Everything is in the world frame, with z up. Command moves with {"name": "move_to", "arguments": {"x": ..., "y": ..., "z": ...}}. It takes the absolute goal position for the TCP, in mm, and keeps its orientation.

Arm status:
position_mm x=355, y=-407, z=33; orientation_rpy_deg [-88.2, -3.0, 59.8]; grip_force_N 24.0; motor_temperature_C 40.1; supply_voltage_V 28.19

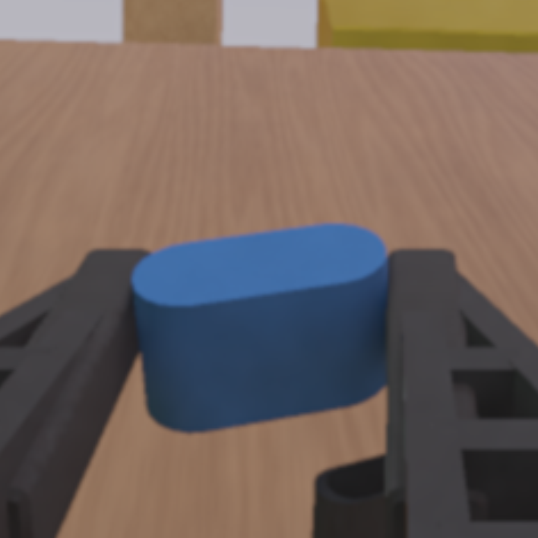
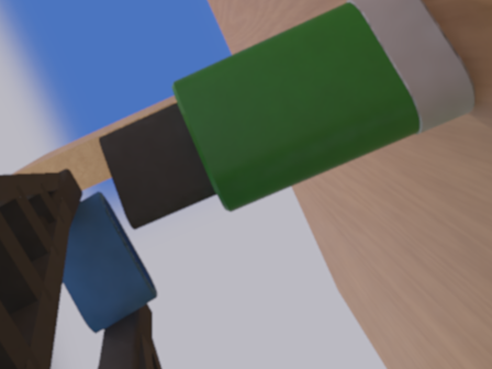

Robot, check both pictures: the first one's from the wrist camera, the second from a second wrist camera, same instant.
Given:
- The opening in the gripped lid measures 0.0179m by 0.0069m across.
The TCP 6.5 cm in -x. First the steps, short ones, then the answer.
Now at x=355, y=-407, z=33
Move by x=-65, y=0, z=0
x: 355 - 65 = 290
y: -407 + 0 = -407
z: 33 + 0 = 33
Final answer: {"name": "move_to", "arguments": {"x": 290, "y": -407, "z": 33}}
